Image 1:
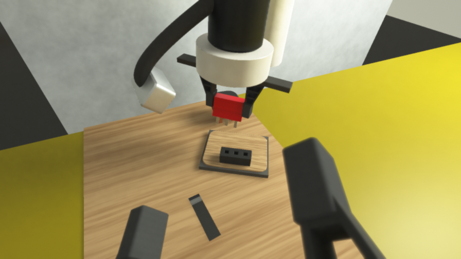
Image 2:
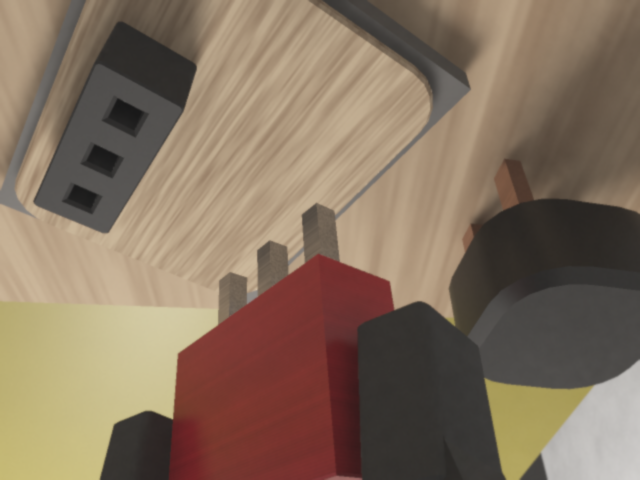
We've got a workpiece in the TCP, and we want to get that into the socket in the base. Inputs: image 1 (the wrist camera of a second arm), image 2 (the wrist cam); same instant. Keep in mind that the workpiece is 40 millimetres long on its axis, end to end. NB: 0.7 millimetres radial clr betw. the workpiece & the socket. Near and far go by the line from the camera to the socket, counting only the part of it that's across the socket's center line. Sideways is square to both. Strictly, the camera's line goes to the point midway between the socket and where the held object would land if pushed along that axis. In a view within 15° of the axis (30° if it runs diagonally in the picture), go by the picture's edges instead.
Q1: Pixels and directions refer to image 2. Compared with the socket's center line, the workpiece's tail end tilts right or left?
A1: Right

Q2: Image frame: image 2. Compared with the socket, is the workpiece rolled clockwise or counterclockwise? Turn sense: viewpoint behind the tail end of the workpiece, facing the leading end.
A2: Clockwise

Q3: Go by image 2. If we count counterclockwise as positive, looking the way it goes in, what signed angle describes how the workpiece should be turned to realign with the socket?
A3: 4°

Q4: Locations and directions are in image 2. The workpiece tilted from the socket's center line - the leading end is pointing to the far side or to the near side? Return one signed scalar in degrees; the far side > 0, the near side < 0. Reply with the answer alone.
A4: -7

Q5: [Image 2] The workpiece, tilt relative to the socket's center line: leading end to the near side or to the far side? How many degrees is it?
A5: Near side, 7°

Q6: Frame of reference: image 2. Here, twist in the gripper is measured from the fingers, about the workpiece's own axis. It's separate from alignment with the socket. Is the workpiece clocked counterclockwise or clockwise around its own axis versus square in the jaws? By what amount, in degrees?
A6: Counterclockwise, 11°
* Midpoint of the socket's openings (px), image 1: (235, 152)
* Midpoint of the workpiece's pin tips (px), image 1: (226, 125)
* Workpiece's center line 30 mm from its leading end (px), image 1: (229, 104)
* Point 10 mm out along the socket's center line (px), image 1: (236, 147)
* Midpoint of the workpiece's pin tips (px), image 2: (272, 248)
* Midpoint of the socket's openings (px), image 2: (102, 160)
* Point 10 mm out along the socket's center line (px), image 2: (86, 197)
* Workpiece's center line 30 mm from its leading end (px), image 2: (277, 432)
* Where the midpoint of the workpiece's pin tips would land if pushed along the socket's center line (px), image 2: (279, 171)
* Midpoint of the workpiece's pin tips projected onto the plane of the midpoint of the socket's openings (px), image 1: (225, 135)

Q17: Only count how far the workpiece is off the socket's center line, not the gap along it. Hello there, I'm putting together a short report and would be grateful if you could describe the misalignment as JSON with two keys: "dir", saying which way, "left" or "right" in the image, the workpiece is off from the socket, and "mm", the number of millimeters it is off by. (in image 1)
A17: {"dir": "left", "mm": 15.1}

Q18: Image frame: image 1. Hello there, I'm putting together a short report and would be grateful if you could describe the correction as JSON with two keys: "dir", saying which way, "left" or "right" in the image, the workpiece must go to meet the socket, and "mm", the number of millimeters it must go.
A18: {"dir": "right", "mm": 15.1}

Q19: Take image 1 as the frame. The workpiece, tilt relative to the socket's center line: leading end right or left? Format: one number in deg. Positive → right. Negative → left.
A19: -5

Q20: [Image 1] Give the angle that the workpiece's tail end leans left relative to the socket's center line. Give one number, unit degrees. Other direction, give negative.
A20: -5
